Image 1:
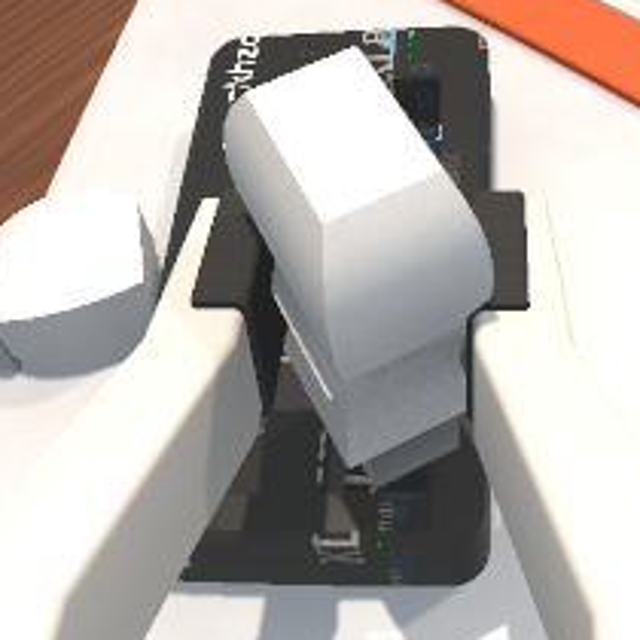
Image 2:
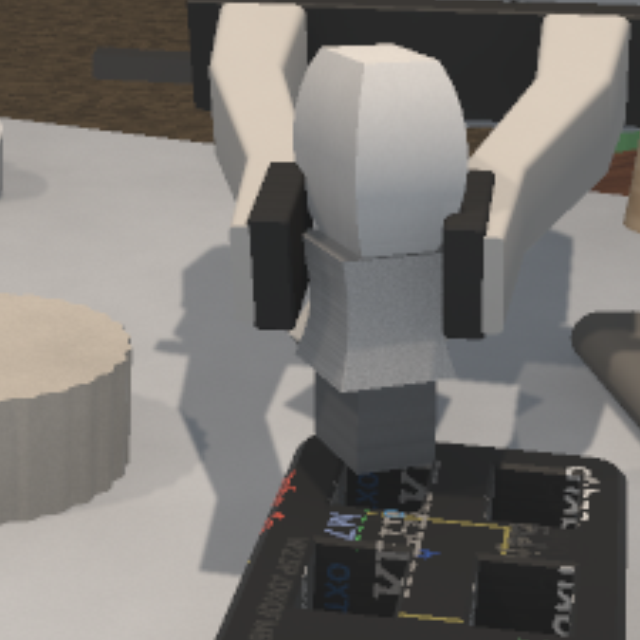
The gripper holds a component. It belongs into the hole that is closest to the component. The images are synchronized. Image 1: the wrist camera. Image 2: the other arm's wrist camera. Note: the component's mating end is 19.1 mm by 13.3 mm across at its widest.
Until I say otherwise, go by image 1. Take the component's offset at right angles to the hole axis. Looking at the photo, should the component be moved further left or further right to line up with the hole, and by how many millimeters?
Further left, 2 mm
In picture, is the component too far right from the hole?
Yes
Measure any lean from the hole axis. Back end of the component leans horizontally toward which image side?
Right
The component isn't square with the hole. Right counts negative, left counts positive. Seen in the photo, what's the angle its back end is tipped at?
-2°
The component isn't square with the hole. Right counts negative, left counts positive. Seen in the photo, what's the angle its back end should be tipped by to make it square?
2°
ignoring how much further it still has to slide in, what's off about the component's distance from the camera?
it's too close
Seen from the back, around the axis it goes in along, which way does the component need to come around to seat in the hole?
Clockwise
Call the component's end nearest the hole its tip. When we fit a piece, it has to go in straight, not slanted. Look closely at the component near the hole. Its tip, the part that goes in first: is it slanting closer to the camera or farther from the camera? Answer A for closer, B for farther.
B
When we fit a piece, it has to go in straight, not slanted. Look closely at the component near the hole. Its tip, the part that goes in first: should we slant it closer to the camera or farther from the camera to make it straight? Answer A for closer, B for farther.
A
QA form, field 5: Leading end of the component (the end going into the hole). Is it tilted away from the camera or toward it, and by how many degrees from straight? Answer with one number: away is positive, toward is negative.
4°
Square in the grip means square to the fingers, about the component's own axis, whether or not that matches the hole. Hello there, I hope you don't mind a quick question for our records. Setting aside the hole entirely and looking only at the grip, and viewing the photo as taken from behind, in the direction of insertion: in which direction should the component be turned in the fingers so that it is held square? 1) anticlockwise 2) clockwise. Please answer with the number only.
2
